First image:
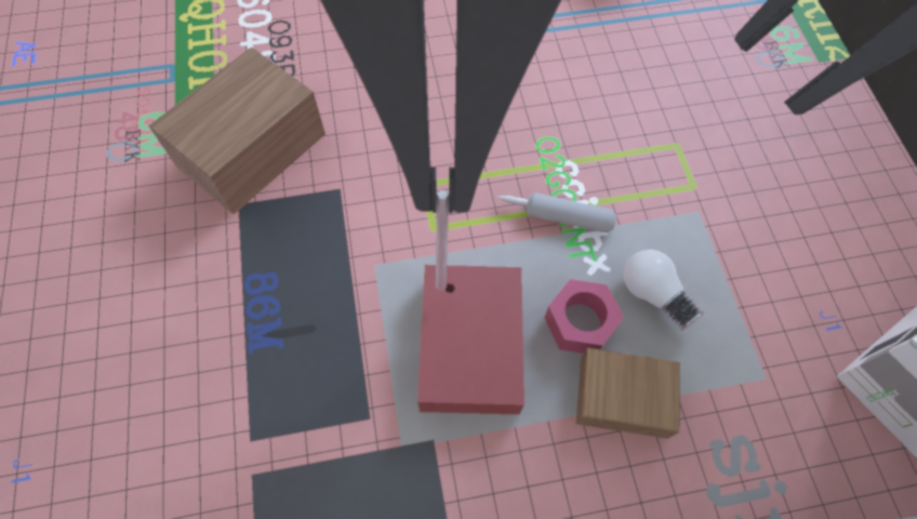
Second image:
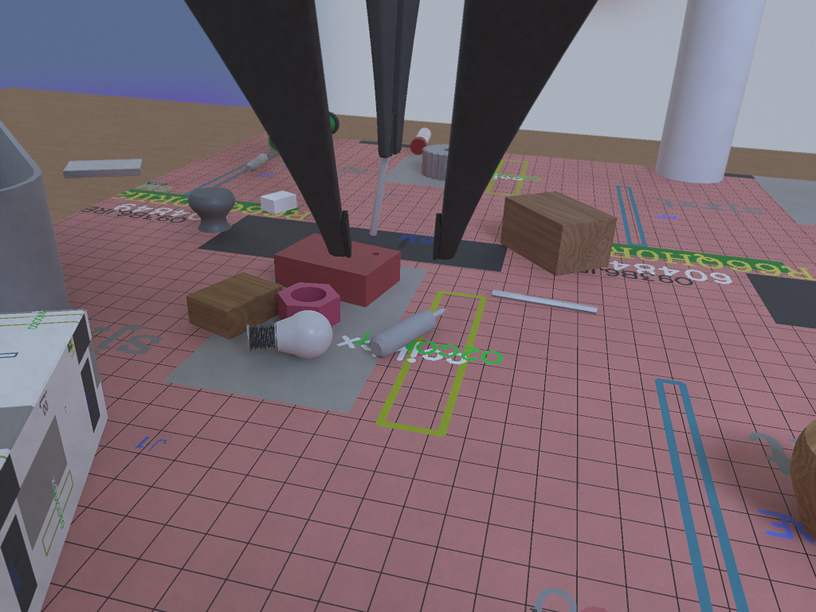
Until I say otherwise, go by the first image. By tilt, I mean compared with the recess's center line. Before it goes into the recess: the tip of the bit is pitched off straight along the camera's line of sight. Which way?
Toward the lens
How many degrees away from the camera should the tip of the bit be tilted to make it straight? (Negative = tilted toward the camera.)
9°
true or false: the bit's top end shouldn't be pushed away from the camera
true
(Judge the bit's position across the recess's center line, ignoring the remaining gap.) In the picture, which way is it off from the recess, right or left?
left
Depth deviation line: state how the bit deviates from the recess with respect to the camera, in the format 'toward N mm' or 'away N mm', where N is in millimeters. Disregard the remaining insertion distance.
toward 3 mm
